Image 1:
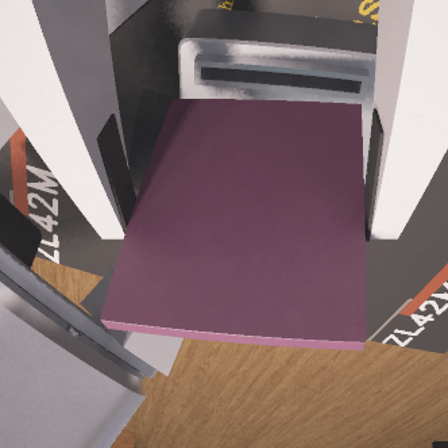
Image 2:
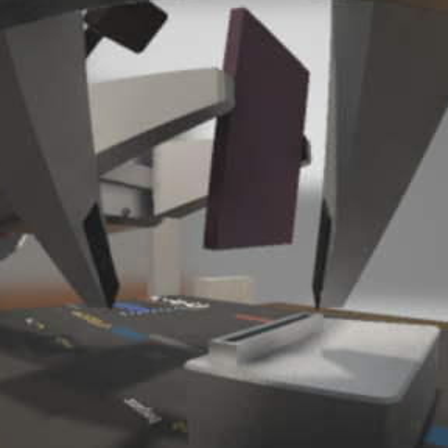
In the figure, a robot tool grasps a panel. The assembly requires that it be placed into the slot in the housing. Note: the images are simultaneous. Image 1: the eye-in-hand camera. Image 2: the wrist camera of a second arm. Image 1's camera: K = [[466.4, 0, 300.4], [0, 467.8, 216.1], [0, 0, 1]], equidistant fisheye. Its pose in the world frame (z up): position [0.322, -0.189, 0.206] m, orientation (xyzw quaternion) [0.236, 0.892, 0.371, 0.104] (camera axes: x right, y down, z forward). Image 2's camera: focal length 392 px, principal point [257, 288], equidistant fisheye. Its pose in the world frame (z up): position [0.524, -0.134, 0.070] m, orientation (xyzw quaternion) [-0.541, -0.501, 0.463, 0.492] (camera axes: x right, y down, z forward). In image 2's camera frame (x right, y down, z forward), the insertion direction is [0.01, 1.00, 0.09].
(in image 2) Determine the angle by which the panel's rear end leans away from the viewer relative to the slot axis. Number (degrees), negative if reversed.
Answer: -7
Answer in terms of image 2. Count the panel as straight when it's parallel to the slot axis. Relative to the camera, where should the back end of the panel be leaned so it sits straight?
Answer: Away from the camera
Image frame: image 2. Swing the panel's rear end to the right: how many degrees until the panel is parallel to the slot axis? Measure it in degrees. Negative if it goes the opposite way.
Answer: -7
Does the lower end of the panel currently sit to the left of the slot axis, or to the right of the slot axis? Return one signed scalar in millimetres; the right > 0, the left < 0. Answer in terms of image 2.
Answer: -7.8
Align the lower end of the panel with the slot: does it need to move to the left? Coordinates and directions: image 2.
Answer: no
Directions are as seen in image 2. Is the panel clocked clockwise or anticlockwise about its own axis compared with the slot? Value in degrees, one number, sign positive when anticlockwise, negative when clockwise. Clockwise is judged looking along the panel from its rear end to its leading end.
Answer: 6
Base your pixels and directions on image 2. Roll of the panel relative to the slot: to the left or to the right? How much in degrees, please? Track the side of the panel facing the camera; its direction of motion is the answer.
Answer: right, 6°
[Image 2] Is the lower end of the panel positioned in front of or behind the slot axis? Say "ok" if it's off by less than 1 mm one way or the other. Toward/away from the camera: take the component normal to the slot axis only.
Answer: ok
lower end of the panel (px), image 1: [265, 105]
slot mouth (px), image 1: [280, 79]
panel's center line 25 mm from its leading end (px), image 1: [255, 159]
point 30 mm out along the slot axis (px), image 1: [277, 120]
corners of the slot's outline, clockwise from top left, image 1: [200, 67], [361, 81], [359, 93], [201, 79]
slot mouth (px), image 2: [276, 325]
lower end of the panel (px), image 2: [255, 245]
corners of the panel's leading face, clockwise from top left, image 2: [202, 248], [281, 242], [292, 244], [216, 251]
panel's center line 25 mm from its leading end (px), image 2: [262, 180]
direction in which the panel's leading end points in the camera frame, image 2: [-0.11, 0.97, 0.20]
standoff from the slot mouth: 30.9 mm
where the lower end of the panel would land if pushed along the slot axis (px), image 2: [256, 326]
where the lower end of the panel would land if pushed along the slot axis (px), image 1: [270, 64]
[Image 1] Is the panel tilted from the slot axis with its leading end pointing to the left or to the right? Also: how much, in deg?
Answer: right, 2°
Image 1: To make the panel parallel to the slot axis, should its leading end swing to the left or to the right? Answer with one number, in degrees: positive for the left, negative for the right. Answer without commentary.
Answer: 2
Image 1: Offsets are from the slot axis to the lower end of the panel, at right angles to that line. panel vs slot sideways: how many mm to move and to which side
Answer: 4.6 mm, right
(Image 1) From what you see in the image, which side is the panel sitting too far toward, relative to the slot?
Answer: The left
